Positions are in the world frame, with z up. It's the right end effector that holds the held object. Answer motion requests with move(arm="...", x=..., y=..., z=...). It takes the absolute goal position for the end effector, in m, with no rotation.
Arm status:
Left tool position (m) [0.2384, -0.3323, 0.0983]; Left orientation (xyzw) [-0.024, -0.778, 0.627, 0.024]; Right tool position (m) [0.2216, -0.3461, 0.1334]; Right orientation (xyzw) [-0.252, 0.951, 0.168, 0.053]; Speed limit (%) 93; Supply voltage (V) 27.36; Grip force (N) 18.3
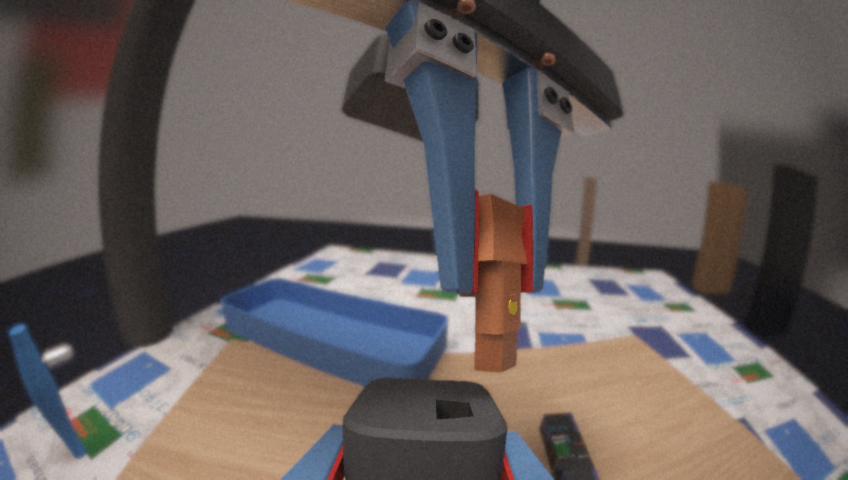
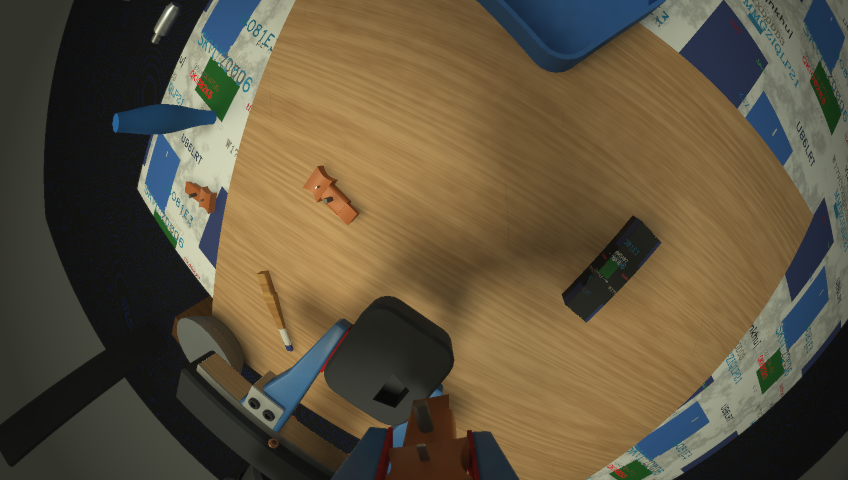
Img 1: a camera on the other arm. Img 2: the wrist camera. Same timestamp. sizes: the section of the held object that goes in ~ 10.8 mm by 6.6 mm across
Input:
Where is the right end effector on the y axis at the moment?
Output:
-0.3461
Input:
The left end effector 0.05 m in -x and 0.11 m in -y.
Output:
move(arm="left", x=0.1884, y=-0.4423, z=0.0983)
